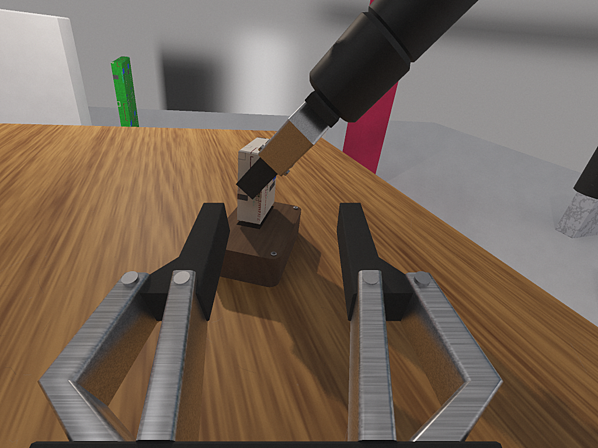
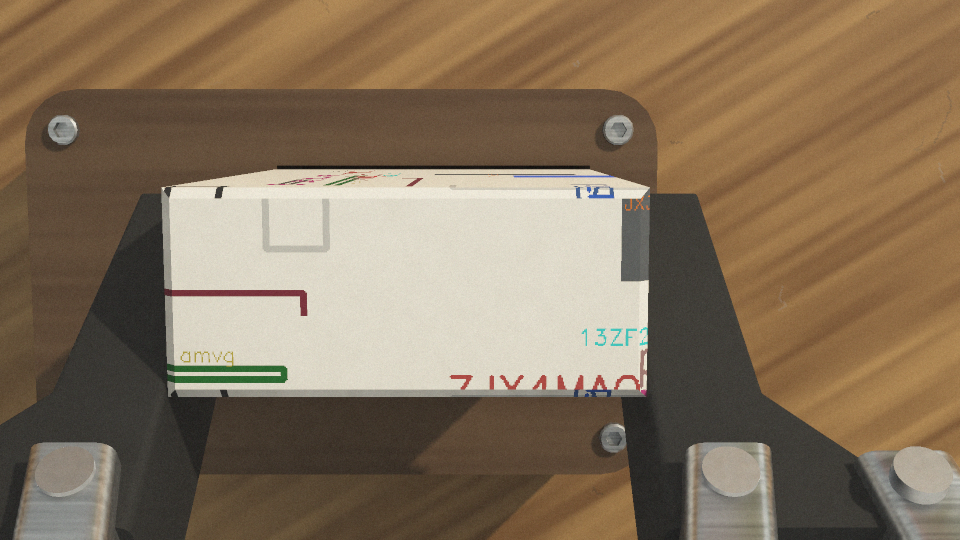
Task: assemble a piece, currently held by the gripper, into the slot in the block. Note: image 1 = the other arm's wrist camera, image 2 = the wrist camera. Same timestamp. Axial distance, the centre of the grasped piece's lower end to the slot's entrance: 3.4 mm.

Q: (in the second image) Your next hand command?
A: It's lined up and straight, so slide it straight in.
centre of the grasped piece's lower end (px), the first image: (256, 211)
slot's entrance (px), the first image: (256, 214)
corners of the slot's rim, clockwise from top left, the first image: (253, 202), (274, 206), (259, 229), (236, 224)
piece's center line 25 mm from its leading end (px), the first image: (258, 183)
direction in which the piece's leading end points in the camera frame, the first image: [-0.11, 0.86, 0.49]
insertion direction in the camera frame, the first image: [-0.11, 0.86, 0.49]
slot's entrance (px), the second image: (433, 235)
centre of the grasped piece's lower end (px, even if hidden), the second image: (432, 238)
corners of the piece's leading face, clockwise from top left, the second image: (281, 176), (583, 176), (581, 299), (283, 299)
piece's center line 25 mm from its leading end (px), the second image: (423, 257)
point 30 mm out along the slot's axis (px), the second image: (422, 258)
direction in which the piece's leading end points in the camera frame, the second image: [0.00, -0.12, 0.99]
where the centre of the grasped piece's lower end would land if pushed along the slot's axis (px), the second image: (433, 236)
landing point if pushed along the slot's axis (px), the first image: (256, 214)
